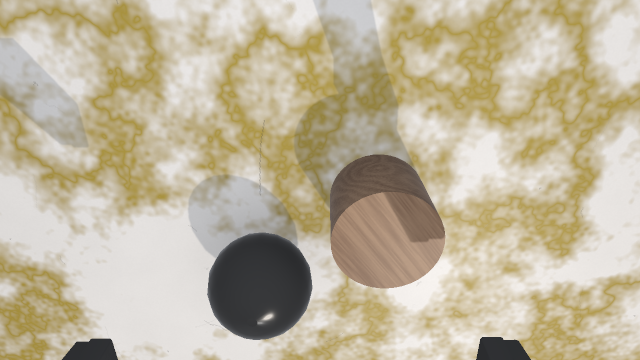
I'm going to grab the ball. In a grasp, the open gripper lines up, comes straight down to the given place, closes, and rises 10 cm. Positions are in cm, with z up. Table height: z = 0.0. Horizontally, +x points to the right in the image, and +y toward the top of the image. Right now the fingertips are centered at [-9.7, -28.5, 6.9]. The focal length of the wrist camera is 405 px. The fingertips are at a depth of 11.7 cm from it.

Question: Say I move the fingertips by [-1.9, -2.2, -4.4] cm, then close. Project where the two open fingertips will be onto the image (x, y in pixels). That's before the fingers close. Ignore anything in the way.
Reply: [134, 309] and [384, 308]

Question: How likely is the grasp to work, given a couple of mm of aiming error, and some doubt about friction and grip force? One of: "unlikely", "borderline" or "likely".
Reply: likely
